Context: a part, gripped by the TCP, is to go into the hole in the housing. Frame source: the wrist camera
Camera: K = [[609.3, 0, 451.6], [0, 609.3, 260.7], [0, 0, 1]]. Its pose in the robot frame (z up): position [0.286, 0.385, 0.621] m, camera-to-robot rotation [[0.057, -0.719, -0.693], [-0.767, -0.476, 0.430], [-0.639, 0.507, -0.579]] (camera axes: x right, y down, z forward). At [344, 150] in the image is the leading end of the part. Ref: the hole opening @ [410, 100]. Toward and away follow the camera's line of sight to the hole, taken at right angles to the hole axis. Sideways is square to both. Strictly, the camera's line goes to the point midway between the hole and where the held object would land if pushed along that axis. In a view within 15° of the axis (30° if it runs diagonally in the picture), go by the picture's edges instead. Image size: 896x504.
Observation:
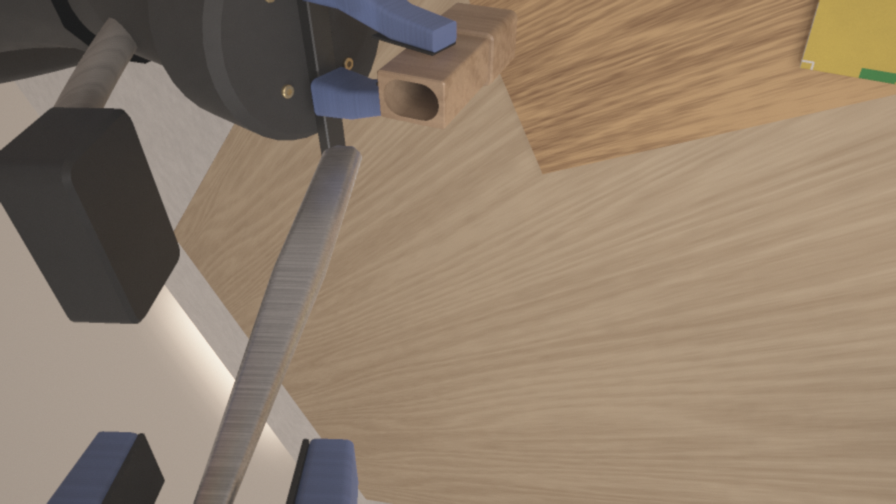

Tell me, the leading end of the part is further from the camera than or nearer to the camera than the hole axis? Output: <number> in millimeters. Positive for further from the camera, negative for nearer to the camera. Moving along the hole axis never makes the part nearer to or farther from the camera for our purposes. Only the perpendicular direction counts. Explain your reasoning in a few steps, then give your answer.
Leading end at [344, 150], hole at [410, 100]
Gap along the axis ≈ 16.2 mm
Pushed straight in, it lands at [371, 126]
Its miss has a component of 46.4 px further from the camera
Scale that way ≈ 2.57 px/mm
Offset = 46.4 / 2.57 = 18.1 mm
So: +18.1
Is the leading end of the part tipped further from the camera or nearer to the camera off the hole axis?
Further
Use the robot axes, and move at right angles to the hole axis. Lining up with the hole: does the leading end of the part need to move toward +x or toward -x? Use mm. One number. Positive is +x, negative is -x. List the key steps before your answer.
Move toward the bottom of the picture ≈ 2.3 mm, along [-0.64, -0.74, -0.20]
Move further from the camera ≈ -18.1 mm, along [-0.77, 0.61, 0.21]
x: 2.3 × -0.64 + -18.1 × -0.77 = 12.5 mm
So: +12.5
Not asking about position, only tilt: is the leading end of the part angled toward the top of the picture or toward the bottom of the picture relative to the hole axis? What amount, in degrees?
Up, 12°
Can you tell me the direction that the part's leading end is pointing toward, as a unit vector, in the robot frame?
[-0.13, 0.61, -0.78]
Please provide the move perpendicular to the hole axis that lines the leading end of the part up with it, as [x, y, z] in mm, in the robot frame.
[12.4, -12.7, -4.2]
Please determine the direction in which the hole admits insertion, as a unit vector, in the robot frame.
[-0.03, 0.28, -0.96]
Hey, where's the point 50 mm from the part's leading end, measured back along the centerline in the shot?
[308, 248]
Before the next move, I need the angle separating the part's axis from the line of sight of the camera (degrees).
28°
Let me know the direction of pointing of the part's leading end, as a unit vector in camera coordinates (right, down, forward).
[0.03, -0.60, 0.80]
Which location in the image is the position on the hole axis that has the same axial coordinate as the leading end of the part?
[384, 124]
